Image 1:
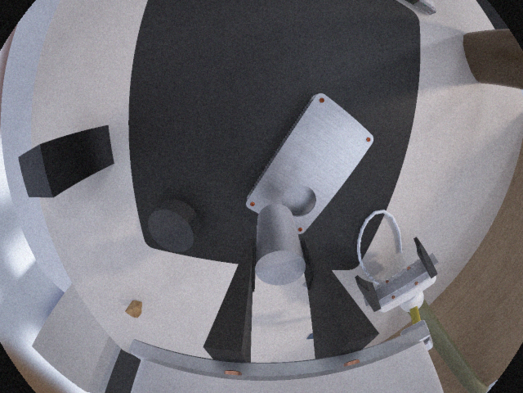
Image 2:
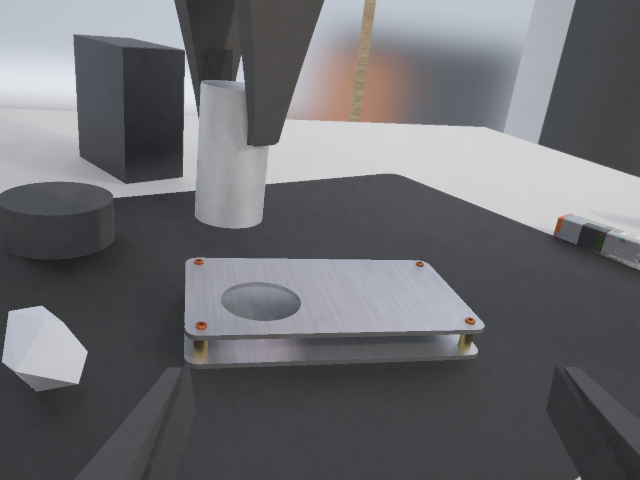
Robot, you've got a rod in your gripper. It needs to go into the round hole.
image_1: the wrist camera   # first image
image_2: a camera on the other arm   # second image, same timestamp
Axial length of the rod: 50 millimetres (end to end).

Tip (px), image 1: (275, 219)
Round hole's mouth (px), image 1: (299, 201)
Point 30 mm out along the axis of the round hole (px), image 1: (306, 220)
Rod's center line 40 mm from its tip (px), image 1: (279, 256)
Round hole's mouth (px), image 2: (261, 300)
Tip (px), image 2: (228, 216)
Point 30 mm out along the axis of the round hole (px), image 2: (267, 227)
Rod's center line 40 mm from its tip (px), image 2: (236, 113)
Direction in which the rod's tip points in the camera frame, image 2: [-0.13, 0.93, 0.36]
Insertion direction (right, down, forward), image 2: [-0.11, 0.92, 0.37]
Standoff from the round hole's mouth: 2.72 cm
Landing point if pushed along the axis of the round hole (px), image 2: (225, 278)
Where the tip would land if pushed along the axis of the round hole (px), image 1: (273, 202)
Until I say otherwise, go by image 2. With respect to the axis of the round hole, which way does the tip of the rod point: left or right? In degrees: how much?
Left, 0.9°
